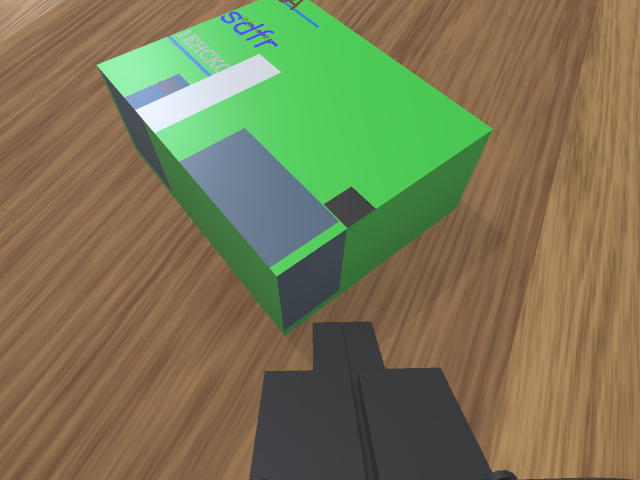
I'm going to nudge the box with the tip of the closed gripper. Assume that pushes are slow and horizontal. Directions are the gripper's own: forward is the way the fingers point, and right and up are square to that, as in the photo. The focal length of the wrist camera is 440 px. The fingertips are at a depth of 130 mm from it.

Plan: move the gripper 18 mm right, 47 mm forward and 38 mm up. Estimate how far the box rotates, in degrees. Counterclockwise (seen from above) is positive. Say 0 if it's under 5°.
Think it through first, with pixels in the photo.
The push goes from [341, 340] to [381, 182].
In the photo, it goes mostly up.
The center of mass is at [288, 141]. Projected to the push's height, it's at [287, 133].
The push's line passes right of the center of mass.
Pushing up, right of the center of mass, turns it counterclockwise.
Answer: 15

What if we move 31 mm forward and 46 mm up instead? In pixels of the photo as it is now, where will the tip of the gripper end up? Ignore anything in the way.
[335, 166]

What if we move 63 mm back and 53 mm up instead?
[388, 232]

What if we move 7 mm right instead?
[364, 339]

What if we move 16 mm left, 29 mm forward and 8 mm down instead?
[291, 319]
